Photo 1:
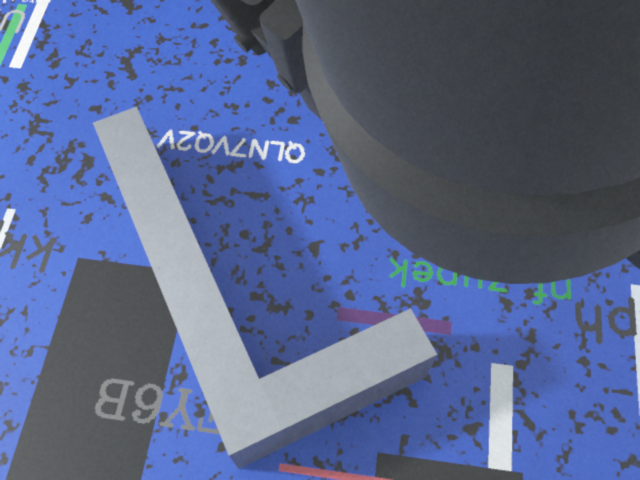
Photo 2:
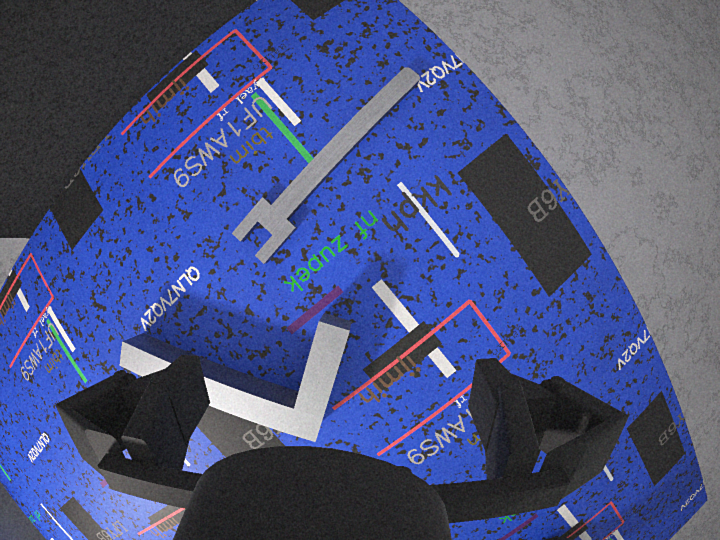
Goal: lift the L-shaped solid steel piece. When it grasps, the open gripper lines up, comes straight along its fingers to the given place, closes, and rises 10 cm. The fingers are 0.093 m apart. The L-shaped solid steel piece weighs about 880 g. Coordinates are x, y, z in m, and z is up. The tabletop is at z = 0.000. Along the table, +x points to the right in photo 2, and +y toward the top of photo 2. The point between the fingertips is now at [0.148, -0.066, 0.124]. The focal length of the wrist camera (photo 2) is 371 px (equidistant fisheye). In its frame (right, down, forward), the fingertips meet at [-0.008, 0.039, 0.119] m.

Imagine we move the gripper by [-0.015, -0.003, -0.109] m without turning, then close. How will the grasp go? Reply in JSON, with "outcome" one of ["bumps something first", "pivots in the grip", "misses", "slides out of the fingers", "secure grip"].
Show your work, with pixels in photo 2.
Open fingertips: [253, 325] and [399, 326]
Their height above the table: 0.015 m
Way in: clear.
The fingers overlap it by 0.017 m from their tips.
Width at the pads: 0.023 m
Once gripped, the pads press on it about 10° from head-on.
Weight: about 880 g
Center of mass: [246, 380]
That's more twist than the pads can resist.
Answer: {"outcome": "pivots in the grip"}

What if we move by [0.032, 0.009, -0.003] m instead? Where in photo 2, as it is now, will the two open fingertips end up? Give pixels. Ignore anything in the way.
[291, 360] and [552, 353]

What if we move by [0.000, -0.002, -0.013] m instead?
[218, 373] and [462, 376]

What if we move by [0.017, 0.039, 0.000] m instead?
[243, 270] and [524, 269]

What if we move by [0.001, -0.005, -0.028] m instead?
[233, 371] and [454, 373]
